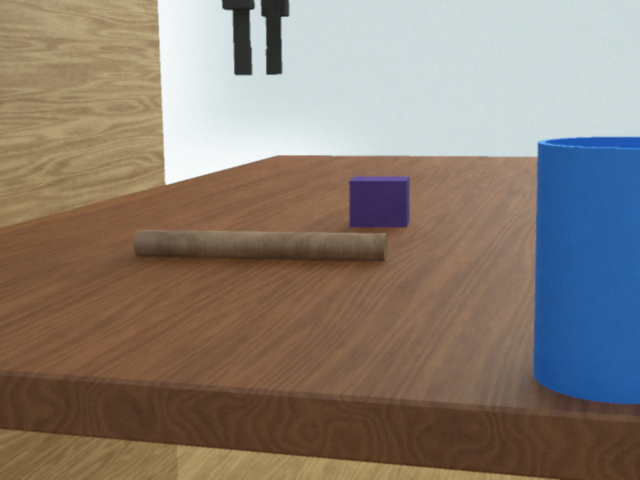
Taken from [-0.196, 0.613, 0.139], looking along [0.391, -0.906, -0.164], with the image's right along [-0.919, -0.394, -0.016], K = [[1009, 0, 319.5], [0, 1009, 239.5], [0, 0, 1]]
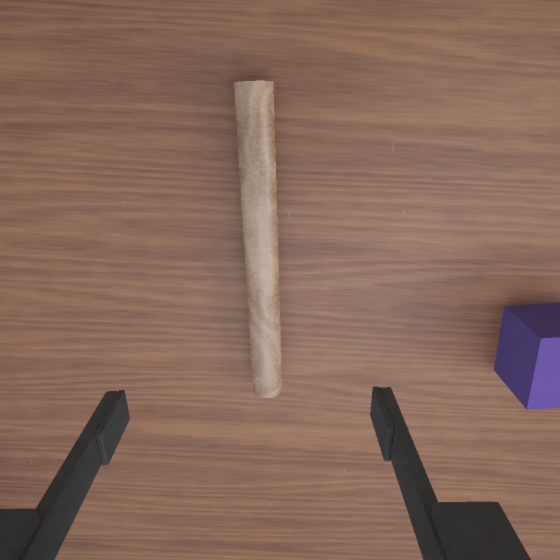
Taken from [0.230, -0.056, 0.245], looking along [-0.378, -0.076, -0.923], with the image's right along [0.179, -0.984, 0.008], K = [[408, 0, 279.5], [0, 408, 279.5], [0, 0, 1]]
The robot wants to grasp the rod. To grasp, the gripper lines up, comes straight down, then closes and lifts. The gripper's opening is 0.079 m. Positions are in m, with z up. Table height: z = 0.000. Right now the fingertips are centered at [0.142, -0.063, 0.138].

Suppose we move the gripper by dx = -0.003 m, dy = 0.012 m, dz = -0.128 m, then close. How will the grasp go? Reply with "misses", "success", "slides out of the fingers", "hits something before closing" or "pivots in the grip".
success

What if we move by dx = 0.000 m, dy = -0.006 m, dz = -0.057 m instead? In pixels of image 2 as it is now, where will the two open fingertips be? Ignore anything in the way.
[183, 321] and [356, 319]

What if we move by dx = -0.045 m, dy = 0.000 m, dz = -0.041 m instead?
[154, 421] and [326, 419]

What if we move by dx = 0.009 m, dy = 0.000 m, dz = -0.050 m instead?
[167, 311] and [351, 308]
